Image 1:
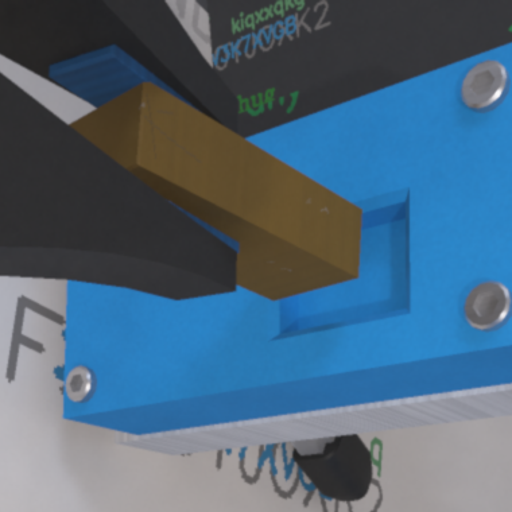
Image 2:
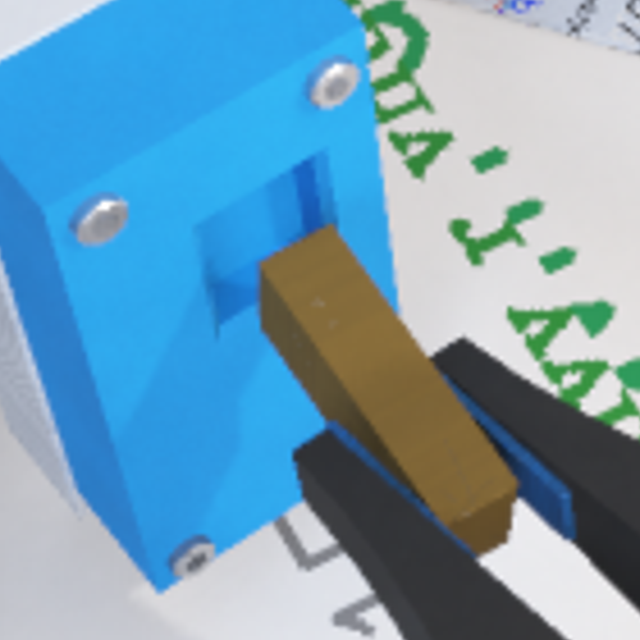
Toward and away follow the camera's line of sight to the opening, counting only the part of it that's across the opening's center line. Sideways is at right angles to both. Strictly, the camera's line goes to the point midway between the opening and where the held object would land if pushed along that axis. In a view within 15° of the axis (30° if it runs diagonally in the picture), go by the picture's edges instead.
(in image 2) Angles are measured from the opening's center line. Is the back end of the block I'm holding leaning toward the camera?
No.

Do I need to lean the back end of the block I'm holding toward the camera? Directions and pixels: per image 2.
Yes.

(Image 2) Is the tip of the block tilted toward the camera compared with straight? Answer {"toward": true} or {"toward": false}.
{"toward": true}

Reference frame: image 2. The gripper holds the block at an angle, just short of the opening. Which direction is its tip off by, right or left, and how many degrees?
Right, 5 degrees

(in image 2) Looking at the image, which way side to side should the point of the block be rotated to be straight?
Left

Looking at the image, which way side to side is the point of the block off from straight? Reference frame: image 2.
Right
